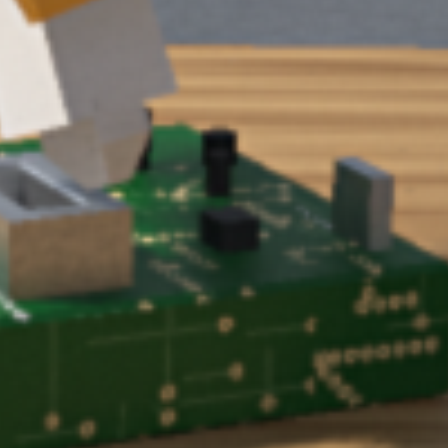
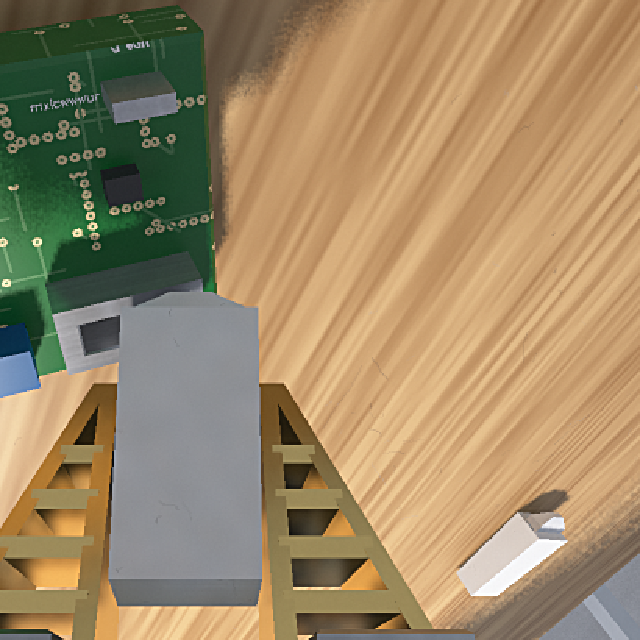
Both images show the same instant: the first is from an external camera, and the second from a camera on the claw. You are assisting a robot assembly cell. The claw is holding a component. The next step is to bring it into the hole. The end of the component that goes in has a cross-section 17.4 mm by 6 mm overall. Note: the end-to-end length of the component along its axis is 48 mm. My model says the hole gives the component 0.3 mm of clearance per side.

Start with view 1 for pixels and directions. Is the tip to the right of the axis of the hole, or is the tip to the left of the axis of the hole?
right

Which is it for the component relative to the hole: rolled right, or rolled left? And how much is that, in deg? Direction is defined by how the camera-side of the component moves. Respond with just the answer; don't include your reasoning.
left, 2°

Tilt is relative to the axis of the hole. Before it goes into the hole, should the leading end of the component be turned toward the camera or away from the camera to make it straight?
away

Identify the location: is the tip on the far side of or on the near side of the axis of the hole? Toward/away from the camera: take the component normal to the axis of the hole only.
near side

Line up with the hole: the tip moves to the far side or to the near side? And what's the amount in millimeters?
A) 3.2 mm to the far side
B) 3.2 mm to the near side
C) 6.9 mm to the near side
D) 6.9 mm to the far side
D

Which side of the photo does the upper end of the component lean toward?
The left.

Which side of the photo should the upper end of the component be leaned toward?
The right.

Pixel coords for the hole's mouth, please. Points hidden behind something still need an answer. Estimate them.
(24, 185)

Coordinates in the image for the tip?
(108, 184)

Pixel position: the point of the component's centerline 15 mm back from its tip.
(70, 48)

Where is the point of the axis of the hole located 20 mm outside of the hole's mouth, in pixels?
(26, 4)

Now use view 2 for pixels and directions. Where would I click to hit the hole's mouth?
(134, 327)

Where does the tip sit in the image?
(190, 296)

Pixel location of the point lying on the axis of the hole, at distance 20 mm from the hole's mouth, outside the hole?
(164, 410)

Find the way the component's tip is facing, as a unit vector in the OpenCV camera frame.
[0.00, -0.79, 0.62]

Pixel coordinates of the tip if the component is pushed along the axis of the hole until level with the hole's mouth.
(187, 290)

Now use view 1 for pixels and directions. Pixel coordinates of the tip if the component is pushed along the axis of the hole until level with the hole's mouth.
(108, 203)
